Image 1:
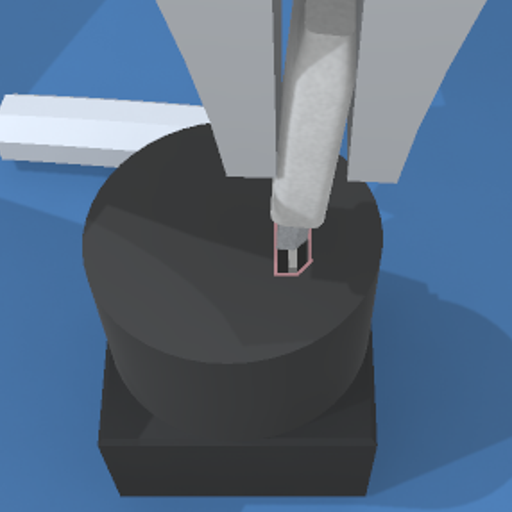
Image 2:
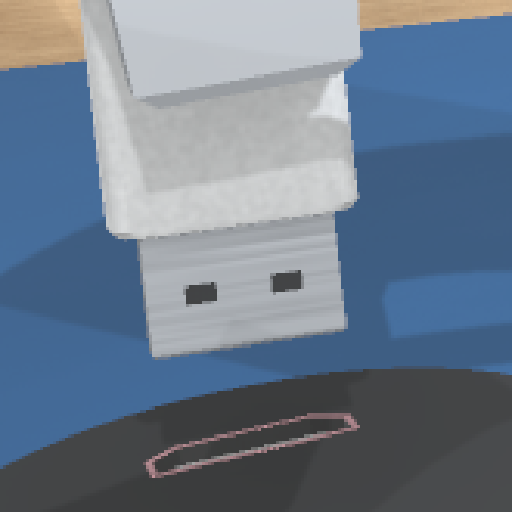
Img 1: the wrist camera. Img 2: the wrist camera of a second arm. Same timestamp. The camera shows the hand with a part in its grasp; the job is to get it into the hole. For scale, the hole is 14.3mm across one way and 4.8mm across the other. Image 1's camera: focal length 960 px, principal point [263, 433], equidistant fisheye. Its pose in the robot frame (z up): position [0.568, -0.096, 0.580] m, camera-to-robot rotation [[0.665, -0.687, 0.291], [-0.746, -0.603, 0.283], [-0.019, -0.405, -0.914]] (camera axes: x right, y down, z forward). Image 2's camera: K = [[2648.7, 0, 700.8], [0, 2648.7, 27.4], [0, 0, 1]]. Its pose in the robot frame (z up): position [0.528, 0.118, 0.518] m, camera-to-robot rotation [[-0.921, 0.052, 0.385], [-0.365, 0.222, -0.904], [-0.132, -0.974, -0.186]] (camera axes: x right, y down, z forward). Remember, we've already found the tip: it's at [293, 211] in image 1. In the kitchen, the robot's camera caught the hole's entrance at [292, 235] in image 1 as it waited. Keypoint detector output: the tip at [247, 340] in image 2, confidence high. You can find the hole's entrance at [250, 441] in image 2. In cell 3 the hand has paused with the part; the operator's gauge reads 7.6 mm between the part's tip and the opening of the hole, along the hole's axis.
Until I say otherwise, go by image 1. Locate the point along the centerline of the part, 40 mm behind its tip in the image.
[325, 25]

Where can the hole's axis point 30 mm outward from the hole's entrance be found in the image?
[294, 103]

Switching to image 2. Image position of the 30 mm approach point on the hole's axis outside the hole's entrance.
[181, 44]

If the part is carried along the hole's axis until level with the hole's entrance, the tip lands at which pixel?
[264, 438]

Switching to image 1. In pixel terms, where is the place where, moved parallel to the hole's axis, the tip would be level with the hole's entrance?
[292, 240]

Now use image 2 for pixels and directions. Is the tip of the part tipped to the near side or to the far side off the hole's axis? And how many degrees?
Near side, 5°

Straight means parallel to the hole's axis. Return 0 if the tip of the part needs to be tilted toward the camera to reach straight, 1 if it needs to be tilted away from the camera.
1

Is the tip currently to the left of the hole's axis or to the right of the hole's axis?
Right

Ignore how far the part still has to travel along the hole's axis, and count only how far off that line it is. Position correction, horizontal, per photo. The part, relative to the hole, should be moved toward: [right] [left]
Left
